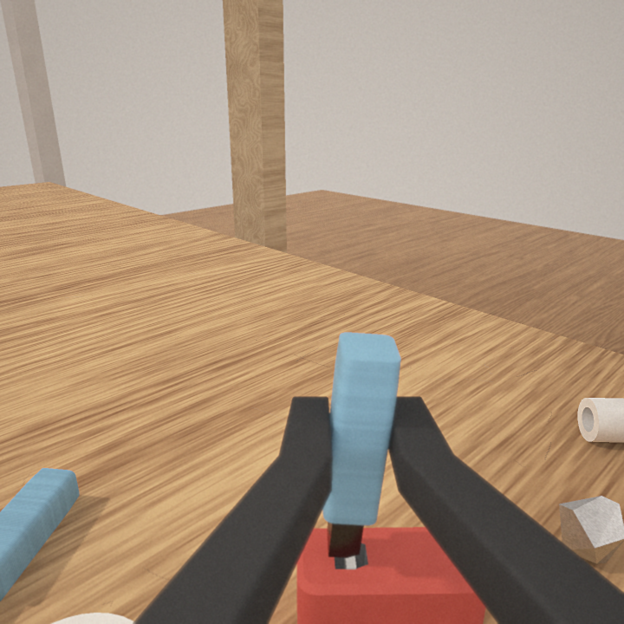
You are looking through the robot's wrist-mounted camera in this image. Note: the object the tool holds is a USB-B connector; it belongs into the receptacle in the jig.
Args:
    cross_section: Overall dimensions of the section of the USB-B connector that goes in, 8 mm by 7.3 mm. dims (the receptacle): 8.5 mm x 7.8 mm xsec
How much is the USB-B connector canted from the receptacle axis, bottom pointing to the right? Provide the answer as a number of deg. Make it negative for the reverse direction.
-4
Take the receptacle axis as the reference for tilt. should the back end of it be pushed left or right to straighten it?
left
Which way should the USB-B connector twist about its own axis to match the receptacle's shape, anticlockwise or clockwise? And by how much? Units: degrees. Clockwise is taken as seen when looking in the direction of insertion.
1° anticlockwise
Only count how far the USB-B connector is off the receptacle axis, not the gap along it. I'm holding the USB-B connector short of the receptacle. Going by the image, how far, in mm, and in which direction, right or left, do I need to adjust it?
1.8 mm, right
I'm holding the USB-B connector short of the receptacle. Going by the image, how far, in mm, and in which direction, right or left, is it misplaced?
1.8 mm, left
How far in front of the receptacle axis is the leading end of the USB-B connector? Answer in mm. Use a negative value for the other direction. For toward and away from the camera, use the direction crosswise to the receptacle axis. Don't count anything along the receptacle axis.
-0.8
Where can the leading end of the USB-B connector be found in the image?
(342, 544)
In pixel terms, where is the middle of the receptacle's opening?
(350, 554)
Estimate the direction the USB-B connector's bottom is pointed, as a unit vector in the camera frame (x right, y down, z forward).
[-0.07, 0.92, 0.38]
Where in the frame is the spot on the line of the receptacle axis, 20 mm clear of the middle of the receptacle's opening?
(353, 485)
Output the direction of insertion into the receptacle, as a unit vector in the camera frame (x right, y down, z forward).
[0.00, 0.93, 0.38]
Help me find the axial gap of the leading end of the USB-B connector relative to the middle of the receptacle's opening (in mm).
1.9
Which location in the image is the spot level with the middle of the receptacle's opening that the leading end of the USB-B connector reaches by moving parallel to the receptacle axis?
(342, 551)
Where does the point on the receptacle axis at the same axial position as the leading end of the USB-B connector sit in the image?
(350, 547)
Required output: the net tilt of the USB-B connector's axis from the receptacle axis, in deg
4
